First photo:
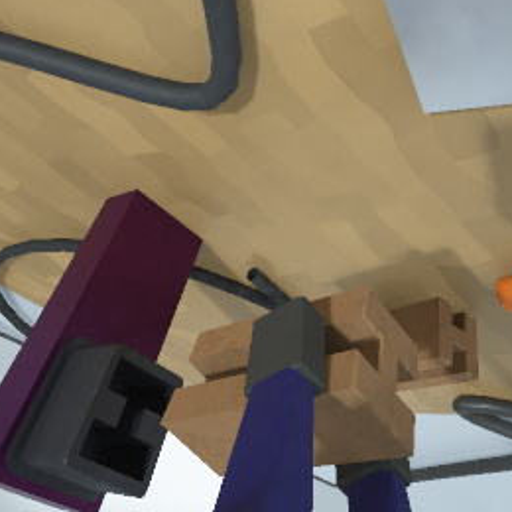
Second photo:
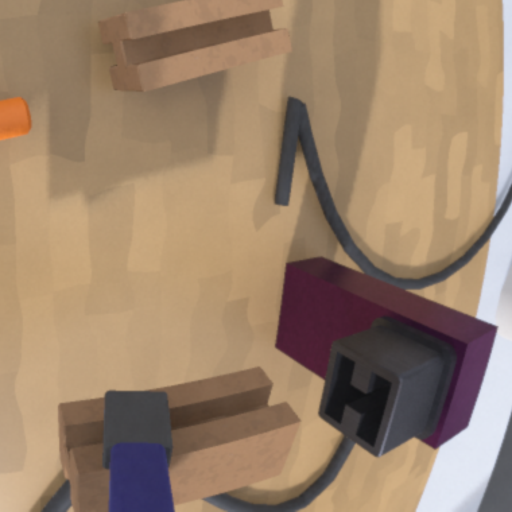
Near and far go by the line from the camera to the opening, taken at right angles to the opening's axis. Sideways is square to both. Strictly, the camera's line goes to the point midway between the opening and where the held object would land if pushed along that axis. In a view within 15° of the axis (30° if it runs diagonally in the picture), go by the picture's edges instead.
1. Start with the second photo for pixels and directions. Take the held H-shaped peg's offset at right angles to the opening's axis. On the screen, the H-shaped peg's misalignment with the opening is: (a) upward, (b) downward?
(a) upward
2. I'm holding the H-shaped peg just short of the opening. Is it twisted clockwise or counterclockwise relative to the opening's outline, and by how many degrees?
Clockwise, 12 degrees.
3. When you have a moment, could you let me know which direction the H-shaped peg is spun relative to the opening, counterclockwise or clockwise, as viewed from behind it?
Clockwise
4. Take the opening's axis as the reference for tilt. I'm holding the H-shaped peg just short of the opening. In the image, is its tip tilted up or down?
Down
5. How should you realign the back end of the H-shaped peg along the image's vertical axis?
Tilt it down
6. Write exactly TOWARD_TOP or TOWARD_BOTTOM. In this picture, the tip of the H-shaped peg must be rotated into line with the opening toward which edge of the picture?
TOWARD_TOP
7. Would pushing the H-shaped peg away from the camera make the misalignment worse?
Yes
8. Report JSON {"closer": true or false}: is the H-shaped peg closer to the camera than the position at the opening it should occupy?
{"closer": false}
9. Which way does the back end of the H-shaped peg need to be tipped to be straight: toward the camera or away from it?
The back end needs to be tipped toward the camera.
